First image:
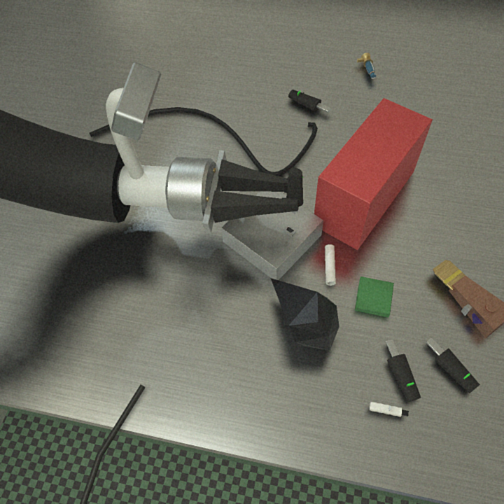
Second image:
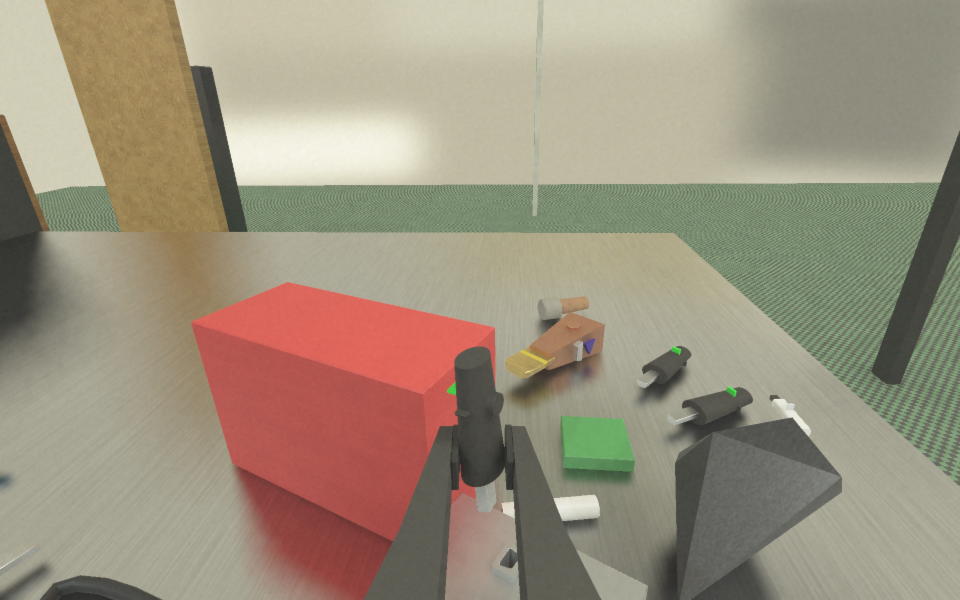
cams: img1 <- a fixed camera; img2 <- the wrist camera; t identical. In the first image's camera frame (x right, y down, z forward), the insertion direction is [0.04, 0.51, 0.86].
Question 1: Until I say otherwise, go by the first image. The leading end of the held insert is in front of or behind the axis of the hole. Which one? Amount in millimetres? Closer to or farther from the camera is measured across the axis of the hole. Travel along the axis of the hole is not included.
7.2 mm behind

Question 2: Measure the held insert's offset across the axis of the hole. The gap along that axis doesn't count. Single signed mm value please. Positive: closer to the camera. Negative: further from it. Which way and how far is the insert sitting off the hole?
-7.2

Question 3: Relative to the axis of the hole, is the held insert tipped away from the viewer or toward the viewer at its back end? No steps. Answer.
Away

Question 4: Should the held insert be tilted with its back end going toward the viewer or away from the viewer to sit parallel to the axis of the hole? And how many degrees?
4° toward
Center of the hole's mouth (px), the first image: [289, 229]
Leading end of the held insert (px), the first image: [294, 211]
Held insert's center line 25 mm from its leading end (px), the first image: [294, 195]
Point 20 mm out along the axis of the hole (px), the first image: [290, 218]
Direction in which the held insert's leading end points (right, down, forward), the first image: [0.04, 0.56, 0.82]
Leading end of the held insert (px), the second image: [487, 505]
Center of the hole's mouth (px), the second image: [510, 558]
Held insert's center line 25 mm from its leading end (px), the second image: [481, 445]
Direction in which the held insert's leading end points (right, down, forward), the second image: [0.08, 0.91, 0.41]
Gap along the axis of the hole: 21.7 mm
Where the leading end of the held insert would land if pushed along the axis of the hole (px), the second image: [488, 551]
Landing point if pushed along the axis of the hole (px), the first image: [293, 224]
